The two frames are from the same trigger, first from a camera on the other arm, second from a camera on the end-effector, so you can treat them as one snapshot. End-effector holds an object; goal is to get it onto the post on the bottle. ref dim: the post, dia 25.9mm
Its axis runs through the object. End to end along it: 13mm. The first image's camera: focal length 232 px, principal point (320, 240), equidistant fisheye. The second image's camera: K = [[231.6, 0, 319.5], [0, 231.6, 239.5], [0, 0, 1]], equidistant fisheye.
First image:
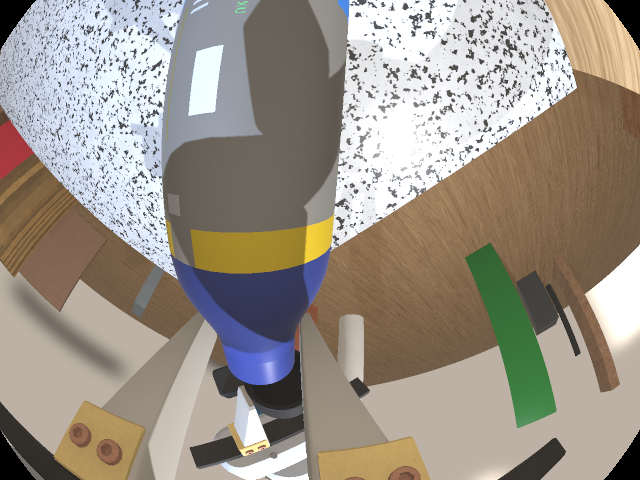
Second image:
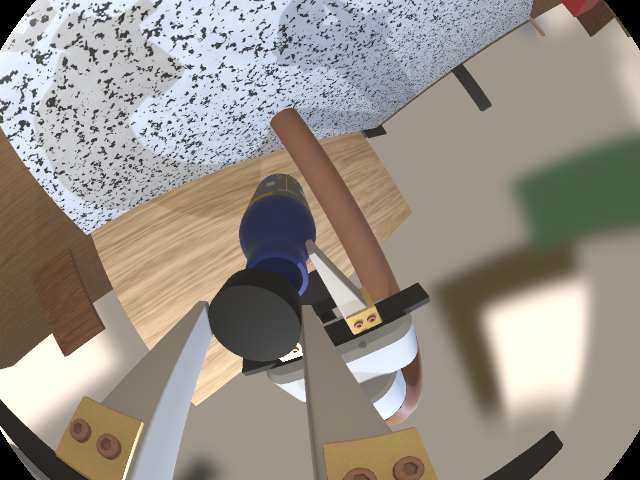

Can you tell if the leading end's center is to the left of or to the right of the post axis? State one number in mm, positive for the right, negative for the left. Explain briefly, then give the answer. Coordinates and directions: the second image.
Leading end at (260, 305), post at (276, 280)
Gap along the axis ≈ 10.7 mm
Pushed straight on, it lands at (262, 288)
Its miss has a component of 13.5 px to the left
Scale that way ≈ 2.51 px/mm
Offset = 13.5 / 2.51 = 5.4 mm
Answer: -5.4
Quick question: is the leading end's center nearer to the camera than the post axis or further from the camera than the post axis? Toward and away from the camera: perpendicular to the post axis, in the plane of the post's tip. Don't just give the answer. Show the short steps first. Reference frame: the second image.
Leading end at (260, 305), post at (276, 280)
Gap along the axis ≈ 10.7 mm
Pushed straight on, it lands at (262, 288)
Its miss has a component of 8.7 px further from the camera
Scale that way ≈ 2.03 px/mm
Offset = 8.7 / 2.03 = 4.3 mm
Answer: further
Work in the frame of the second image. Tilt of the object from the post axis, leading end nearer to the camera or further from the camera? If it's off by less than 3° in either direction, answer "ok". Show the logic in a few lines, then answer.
Leading end at (260, 305)
10 mm back along its center line: (254, 321)
If it were straight, that would be at (259, 325)
The difference has a component of 2.9 px nearer to the camera
At about 2.08 px/mm, that's 2.9 / 2.08 = 1.4 mm
Its rear end leans asin(1.4 / 10) = 8° that way, so its leading end points further from the camera
Answer: further
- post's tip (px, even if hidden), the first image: (260, 358)
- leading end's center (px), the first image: (279, 376)
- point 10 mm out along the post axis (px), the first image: (262, 373)
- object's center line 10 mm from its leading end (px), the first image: (281, 385)
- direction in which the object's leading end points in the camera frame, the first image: [0.04, -0.85, -0.52]
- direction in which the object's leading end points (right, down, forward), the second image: [-0.02, -0.28, 0.96]
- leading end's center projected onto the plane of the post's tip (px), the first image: (278, 360)
